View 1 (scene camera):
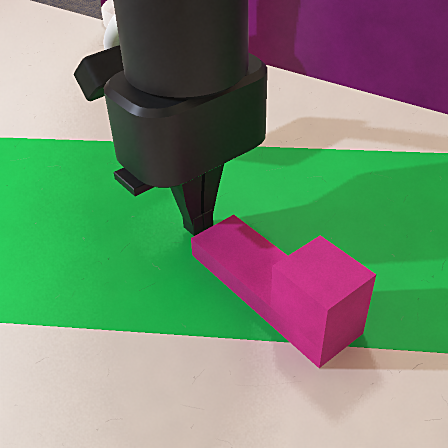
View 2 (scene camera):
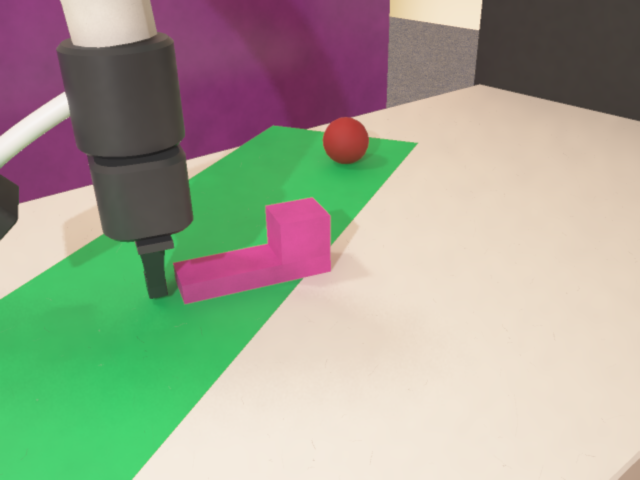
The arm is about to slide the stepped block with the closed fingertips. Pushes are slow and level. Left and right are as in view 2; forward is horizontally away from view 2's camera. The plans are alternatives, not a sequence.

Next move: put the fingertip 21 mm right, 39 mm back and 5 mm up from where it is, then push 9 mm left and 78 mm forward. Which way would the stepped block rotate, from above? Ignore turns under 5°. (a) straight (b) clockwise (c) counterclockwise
b

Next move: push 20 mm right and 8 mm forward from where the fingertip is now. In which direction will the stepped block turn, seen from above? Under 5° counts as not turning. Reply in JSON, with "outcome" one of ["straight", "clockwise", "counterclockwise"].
{"outcome": "straight"}

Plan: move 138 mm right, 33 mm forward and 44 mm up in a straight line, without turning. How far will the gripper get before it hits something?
About 10 mm

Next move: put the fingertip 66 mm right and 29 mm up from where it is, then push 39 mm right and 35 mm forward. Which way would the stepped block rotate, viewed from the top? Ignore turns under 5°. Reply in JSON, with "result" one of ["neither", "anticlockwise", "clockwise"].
{"result": "anticlockwise"}

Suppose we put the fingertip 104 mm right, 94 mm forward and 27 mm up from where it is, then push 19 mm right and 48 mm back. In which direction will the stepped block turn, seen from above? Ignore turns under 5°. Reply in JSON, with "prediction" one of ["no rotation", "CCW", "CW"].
{"prediction": "CW"}

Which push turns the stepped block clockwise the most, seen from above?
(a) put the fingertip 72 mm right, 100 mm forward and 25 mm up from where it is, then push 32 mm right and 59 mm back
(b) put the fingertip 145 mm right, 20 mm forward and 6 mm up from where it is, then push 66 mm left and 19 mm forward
(a)

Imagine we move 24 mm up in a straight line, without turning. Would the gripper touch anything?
No

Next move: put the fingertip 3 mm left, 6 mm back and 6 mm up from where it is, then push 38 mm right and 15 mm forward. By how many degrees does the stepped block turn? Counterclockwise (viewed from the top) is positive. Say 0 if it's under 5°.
0

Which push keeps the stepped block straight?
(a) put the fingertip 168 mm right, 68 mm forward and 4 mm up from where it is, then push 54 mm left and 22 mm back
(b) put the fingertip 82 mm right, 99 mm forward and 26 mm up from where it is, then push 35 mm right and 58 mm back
(a)

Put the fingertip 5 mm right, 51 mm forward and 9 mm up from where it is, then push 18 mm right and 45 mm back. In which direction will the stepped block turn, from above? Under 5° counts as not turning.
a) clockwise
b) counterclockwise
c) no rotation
b
